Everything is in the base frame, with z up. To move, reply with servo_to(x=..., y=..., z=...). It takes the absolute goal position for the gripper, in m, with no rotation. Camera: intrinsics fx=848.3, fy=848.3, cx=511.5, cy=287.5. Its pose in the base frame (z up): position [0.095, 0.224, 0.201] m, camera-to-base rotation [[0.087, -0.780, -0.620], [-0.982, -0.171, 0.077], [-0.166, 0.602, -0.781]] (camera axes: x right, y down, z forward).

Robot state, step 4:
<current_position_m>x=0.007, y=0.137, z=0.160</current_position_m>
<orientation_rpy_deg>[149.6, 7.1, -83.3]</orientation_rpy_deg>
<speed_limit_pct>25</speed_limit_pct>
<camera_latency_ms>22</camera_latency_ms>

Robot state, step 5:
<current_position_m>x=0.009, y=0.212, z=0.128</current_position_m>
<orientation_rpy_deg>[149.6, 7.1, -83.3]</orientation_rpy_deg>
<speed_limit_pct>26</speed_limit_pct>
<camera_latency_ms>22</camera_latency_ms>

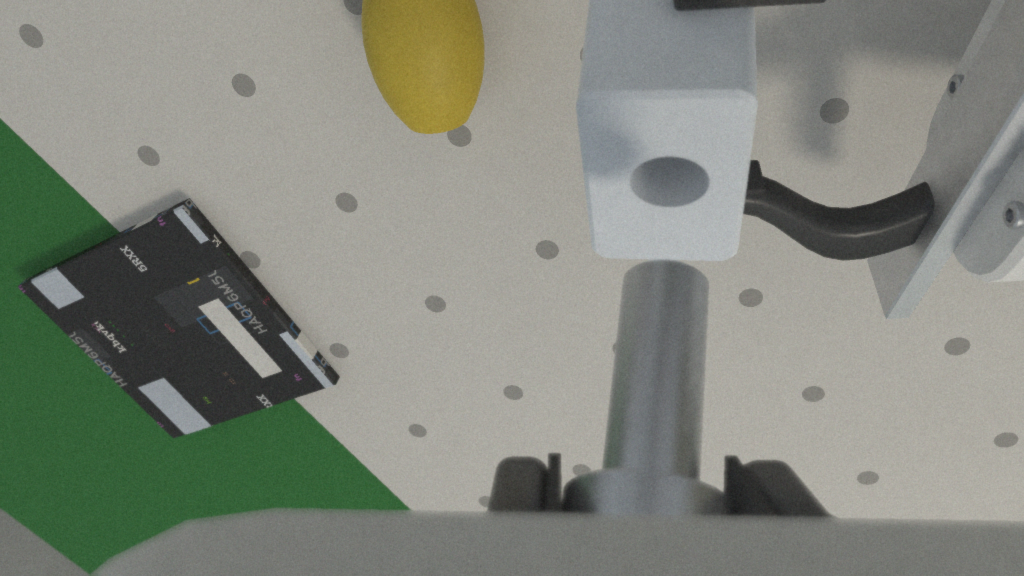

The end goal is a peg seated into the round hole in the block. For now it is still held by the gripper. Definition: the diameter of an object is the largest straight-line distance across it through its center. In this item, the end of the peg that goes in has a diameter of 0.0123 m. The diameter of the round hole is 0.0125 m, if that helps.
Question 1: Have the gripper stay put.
servo_to(x=0.009, y=0.212, z=0.128)

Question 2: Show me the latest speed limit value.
26%

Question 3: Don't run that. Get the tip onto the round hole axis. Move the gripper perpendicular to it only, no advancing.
servo_to(x=0.007, y=0.212, z=0.127)
